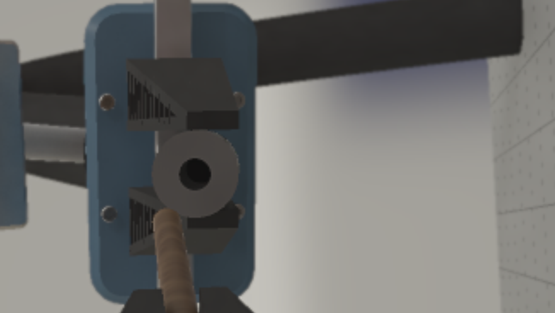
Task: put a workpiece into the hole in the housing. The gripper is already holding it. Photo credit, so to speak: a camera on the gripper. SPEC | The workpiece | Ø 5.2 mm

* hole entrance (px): (195, 174)
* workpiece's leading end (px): (166, 221)
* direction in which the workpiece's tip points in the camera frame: [-0.01, -0.39, 0.92]
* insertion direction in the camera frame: [0.11, -0.18, 0.98]
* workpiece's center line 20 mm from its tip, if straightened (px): (157, 233)
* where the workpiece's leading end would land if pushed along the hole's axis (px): (171, 214)

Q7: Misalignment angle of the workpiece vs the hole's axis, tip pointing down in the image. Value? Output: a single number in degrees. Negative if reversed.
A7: -13

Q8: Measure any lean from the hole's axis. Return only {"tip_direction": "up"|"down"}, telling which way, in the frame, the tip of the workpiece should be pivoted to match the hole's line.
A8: {"tip_direction": "down"}

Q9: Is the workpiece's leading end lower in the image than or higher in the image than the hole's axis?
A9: lower

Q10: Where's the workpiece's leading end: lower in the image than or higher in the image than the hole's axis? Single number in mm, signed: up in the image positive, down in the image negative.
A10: -7.9

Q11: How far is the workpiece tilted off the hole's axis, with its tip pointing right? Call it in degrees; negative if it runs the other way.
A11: -7
